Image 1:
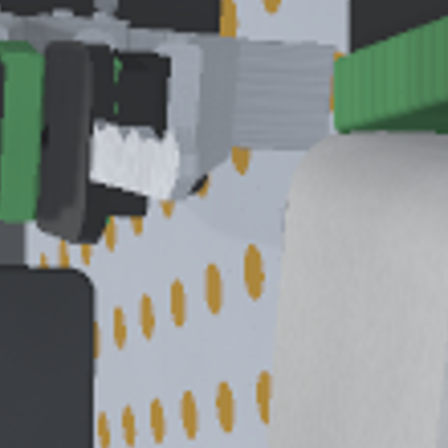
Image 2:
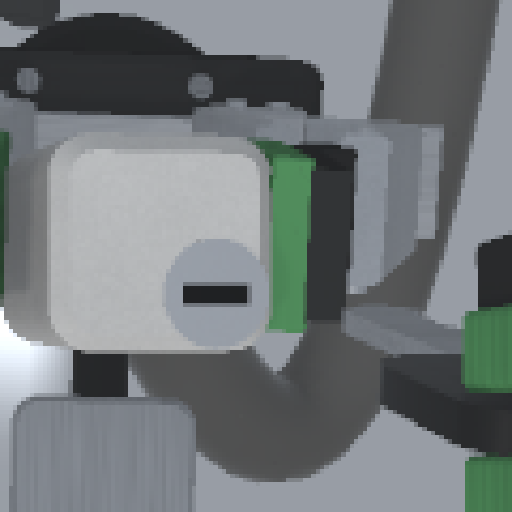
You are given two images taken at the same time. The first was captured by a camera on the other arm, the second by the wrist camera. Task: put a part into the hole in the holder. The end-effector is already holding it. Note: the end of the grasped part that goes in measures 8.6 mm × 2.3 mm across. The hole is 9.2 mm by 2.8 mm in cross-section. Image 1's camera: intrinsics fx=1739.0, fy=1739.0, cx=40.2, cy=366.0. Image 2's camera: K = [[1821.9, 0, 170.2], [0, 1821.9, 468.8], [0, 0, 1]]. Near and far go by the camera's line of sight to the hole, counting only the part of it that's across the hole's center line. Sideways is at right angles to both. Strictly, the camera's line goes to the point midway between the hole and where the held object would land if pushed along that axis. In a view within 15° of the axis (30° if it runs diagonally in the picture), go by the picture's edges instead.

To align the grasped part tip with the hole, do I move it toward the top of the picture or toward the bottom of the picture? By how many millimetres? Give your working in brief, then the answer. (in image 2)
Tip at [373, 316], hole at [217, 293]
Gap along the axis ≈ 56.5 mm
Pushed straight in, it lands at [217, 310]
Its miss has a component of 16.4 px toward the bottom of the picture
Scale that way ≈ 7.58 px/mm
Offset = 16.4 / 7.58 = 2.2 mm
So: 2.2 mm up

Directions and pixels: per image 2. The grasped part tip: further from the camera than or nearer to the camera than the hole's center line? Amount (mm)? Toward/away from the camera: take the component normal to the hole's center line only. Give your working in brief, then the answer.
Image 2: tip at [373, 316], hole at [217, 293]
Image 1: tip at [187, 165], hole at [367, 230]
Let g be the gap along the axis, d the offset away from image 2's camera, and s the offset downward in image 2
s ≈ 2.2 mm
In image 2 it looks 16.1 mm out along the axis: 0.28 g + 0.96 d - 0.02 s = 16.1
In image 1 it looks 0.7 mm across the axis (down is positive): -0.94 d + 0.34 s = 0.7
Solving: g = 57.5 mm, d = 0.1 mm
So: 0.1 mm further

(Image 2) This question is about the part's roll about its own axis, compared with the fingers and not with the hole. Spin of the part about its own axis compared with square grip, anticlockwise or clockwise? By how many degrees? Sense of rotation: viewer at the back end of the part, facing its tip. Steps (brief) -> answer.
Across its tip, its midline runs from [372, 327] to [373, 305]
Square in the fingers, that would run from [372, 327] to [373, 305]
So it's rolled about 0°
So: 0°

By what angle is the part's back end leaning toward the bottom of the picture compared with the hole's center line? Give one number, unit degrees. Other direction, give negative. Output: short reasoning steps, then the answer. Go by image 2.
Tip at [373, 316]
20 mm back along its center line: [447, 347]
If it were straight, that would be at [452, 320]
The difference has a component of 27.0 px toward the bottom of the picture
At about 10.87 px/mm, that's 27.0 / 10.87 = 2.5 mm
Its back end leans asin(2.5 / 20) = 7° that way, so its tip points toward the top of the picture
So: 7
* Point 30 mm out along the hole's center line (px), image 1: [269, 191]
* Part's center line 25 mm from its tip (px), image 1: [120, 151]
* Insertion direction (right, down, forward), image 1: [0.14, 0.20, -0.97]
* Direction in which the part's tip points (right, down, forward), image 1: [0.26, 0.18, -0.95]
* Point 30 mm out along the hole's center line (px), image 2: [290, 294]
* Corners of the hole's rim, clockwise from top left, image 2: [183, 282], [250, 282], [250, 304], [183, 304]
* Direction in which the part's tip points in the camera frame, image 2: [-0.24, -0.22, 0.95]
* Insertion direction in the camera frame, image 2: [-0.26, -0.10, 0.96]
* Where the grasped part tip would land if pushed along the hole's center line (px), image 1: [342, 228]

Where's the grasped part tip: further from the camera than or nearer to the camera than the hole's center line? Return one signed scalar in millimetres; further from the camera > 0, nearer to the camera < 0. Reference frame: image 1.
-2.1

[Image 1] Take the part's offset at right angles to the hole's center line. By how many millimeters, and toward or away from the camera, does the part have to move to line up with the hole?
2.1 mm away from the camera.

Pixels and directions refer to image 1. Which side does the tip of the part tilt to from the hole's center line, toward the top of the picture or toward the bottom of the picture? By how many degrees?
3° up

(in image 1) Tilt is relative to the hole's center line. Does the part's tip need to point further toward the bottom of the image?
Yes
